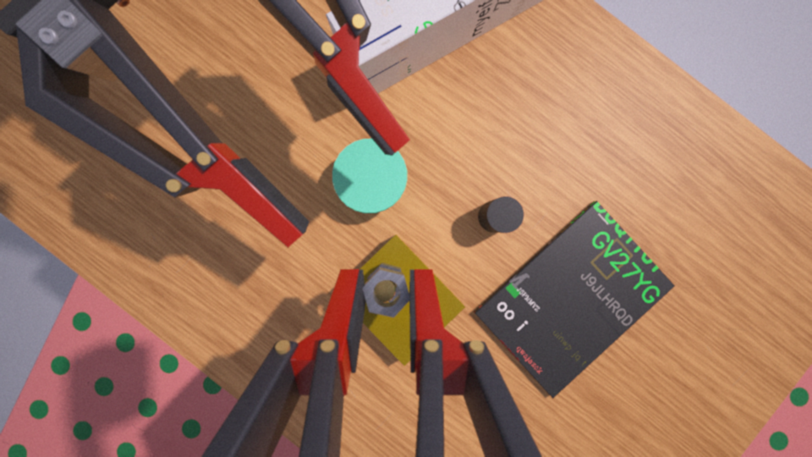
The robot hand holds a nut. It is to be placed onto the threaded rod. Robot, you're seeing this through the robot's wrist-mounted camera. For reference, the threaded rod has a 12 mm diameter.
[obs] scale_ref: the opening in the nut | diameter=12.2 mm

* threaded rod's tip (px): (383, 291)
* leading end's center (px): (386, 289)
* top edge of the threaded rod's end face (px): (383, 279)
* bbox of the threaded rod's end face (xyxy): [371, 279, 395, 302]
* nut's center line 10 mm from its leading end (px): (386, 293)
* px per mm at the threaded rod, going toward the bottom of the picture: 2.0
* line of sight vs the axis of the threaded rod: 10 degrees
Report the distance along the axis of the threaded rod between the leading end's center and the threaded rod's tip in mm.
Hard to tell when looking along the axis: roughly 2 to 21 mm. A look from the side would help.
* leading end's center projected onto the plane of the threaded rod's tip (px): (387, 287)
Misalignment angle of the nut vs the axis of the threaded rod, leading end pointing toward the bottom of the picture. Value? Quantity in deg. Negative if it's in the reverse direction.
0
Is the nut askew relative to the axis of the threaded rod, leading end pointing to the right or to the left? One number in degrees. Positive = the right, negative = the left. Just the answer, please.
-3
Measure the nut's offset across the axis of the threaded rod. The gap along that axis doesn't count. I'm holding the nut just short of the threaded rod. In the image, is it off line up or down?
up
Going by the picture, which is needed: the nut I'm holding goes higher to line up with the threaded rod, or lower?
lower
